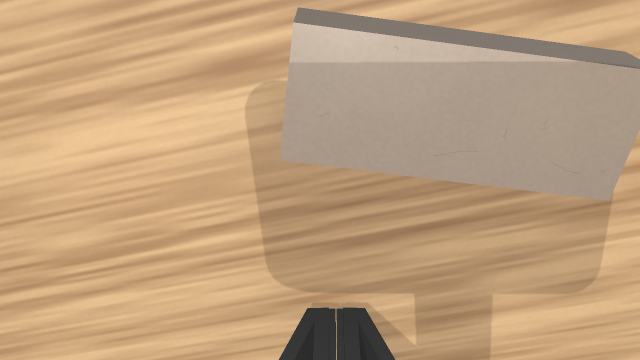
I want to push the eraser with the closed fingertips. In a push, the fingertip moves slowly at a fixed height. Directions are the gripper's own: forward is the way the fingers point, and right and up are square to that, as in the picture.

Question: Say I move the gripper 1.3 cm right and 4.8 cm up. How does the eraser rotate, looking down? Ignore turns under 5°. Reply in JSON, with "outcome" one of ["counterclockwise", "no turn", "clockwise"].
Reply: {"outcome": "clockwise"}

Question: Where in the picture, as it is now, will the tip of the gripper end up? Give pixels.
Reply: (412, 110)

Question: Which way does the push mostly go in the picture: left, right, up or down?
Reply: up

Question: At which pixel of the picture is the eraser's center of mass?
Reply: (455, 105)

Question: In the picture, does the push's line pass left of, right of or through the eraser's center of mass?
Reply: Left of it

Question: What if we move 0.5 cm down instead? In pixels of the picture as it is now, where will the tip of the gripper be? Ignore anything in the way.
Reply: (336, 354)

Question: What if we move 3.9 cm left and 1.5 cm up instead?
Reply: (132, 277)
